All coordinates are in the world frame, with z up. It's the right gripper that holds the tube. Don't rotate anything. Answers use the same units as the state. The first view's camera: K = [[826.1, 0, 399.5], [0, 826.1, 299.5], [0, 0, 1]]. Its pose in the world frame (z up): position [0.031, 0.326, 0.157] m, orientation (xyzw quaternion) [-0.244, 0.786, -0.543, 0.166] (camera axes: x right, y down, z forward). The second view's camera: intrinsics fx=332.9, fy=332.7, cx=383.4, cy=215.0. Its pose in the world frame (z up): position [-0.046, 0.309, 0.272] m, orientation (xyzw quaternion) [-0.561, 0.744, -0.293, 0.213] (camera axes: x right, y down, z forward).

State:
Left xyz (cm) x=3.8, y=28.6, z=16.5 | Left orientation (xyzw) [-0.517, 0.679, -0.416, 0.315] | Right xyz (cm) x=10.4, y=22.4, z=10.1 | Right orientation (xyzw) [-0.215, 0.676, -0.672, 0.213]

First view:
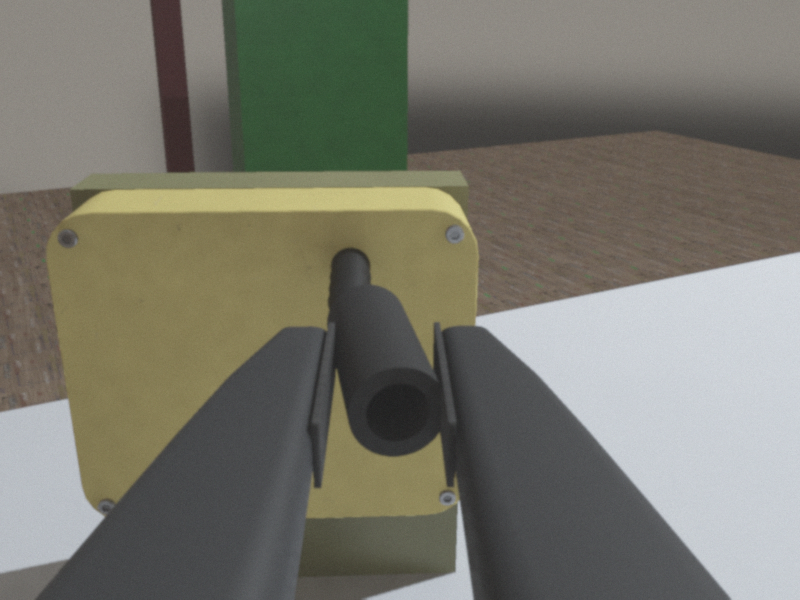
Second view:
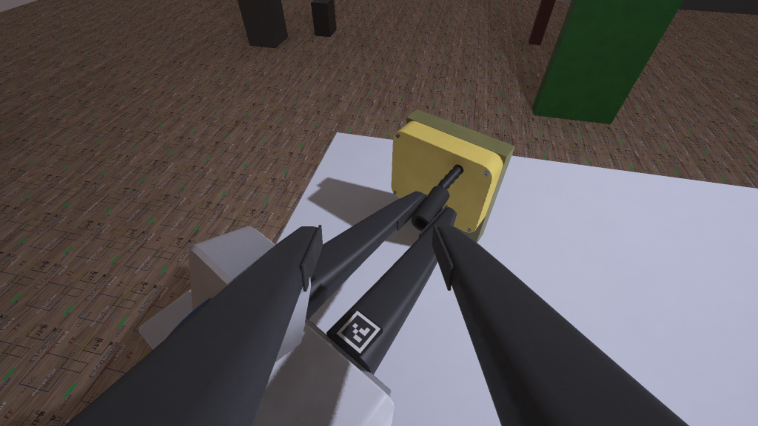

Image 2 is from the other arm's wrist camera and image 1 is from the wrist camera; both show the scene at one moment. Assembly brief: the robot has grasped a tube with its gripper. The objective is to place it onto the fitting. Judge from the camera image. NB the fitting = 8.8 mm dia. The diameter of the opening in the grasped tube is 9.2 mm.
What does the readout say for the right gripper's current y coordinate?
22.4
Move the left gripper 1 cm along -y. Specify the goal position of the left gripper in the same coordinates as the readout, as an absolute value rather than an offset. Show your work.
Now at x=3.8, y=28.6, z=16.5
Move by x=0.0, y=-1.0, z=0.0
x: 3.8 + 0.0 = 3.8
y: 28.6 - 1.0 = 27.6
z: 16.5 + 0.0 = 16.5
Answer: x=3.8, y=27.6, z=16.5
